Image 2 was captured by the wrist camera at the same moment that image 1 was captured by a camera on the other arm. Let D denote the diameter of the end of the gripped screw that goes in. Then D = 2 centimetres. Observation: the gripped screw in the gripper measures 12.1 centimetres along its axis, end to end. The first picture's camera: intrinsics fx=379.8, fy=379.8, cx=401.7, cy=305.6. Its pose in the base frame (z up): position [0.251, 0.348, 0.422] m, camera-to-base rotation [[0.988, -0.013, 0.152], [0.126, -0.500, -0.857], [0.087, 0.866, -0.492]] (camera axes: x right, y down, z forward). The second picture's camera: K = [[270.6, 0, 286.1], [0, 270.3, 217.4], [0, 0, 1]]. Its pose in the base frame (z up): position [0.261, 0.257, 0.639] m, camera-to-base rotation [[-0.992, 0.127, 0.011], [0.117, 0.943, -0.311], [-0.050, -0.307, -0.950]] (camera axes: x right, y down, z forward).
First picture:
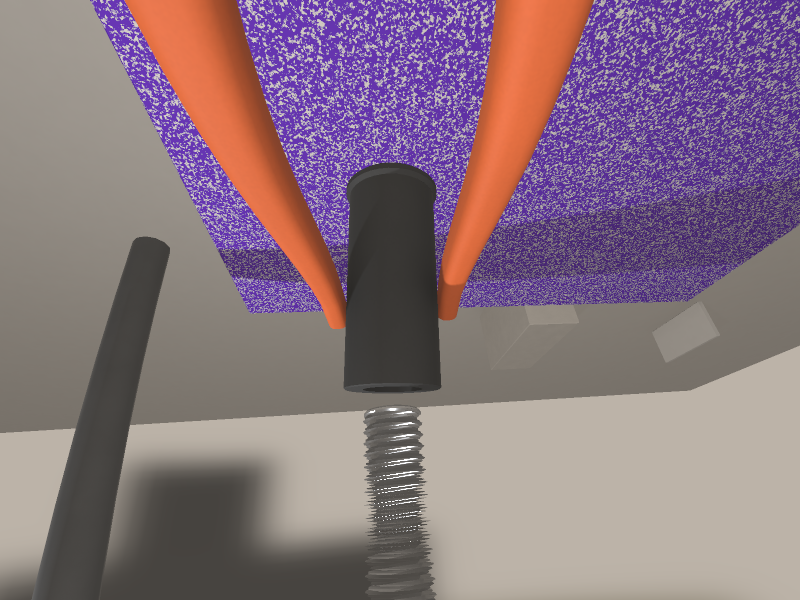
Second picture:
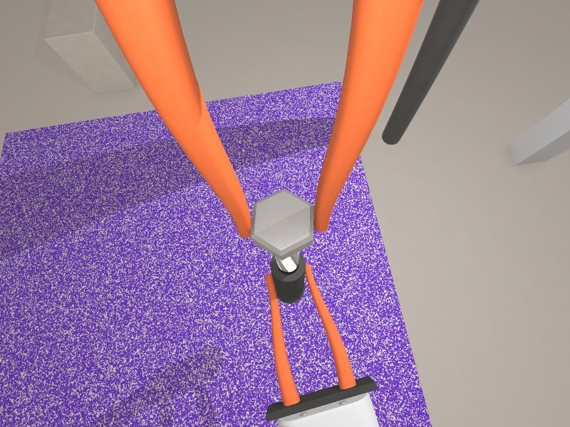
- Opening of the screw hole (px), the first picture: (392, 389)
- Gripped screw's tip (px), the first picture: (392, 411)
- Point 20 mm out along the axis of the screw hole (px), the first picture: (392, 451)
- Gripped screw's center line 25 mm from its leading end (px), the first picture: (396, 493)
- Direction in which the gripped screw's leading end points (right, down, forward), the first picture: [-0.06, -0.87, 0.48]
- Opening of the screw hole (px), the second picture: (287, 264)
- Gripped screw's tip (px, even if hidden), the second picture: (288, 261)
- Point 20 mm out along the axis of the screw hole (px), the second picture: (287, 256)
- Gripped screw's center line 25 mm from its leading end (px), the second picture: (287, 256)
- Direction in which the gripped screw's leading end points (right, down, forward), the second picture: [0.03, 0.32, 0.95]
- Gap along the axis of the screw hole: 7.4 mm
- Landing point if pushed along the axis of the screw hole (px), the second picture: (288, 264)
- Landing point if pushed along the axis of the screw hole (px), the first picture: (392, 389)

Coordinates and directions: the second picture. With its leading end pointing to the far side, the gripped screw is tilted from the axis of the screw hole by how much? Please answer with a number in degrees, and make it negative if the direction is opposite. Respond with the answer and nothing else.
12

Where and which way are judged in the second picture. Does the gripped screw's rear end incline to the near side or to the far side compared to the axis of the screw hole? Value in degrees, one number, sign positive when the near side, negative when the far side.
12

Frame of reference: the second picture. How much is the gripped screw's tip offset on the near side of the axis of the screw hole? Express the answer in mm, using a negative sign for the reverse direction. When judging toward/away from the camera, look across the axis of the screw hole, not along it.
0.2
